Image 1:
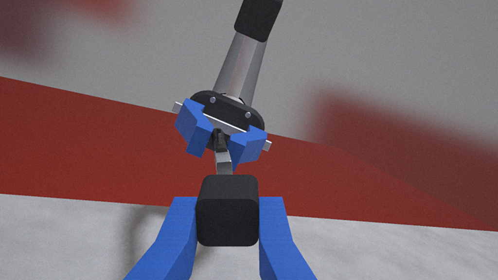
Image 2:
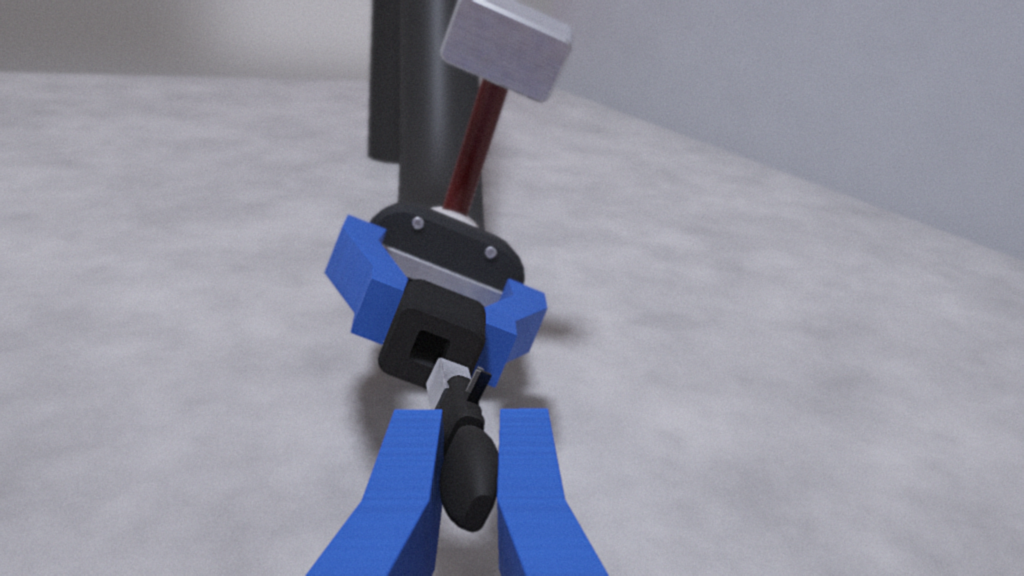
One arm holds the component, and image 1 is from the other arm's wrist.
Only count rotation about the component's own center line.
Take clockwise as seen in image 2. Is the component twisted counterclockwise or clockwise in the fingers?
Clockwise
